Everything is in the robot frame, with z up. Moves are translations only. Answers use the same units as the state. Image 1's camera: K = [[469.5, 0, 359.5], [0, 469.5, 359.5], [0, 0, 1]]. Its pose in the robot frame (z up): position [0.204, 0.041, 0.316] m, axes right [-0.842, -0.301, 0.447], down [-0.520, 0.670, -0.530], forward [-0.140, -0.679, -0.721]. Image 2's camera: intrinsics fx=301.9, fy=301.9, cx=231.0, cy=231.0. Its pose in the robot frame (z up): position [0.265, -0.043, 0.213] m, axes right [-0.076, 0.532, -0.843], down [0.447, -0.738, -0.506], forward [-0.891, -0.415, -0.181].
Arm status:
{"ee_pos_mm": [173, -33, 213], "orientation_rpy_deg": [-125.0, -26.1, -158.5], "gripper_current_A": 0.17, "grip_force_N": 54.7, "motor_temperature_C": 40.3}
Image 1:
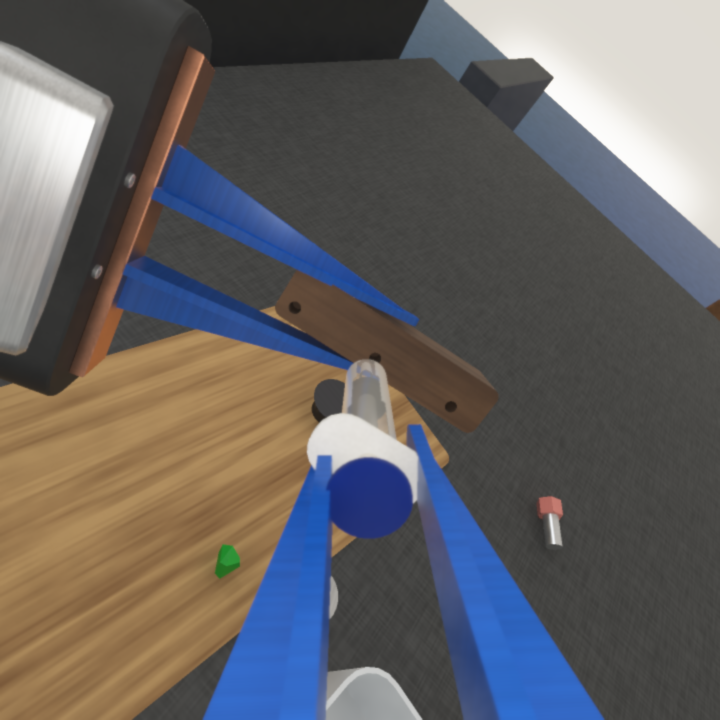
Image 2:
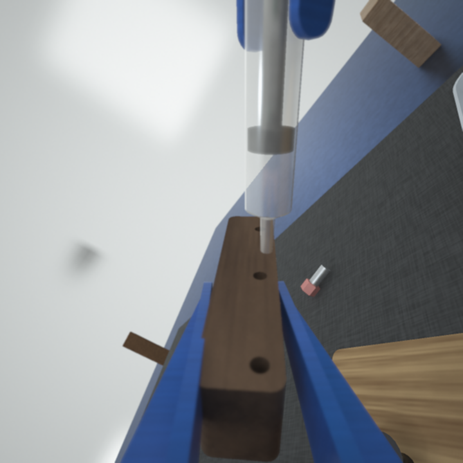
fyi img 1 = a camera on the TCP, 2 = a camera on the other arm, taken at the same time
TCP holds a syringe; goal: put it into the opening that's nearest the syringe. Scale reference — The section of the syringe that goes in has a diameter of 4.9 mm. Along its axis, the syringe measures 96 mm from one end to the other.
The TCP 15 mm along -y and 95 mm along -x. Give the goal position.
[78, -48, 213]

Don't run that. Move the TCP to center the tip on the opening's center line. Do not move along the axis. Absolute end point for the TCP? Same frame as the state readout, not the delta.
[170, -34, 215]
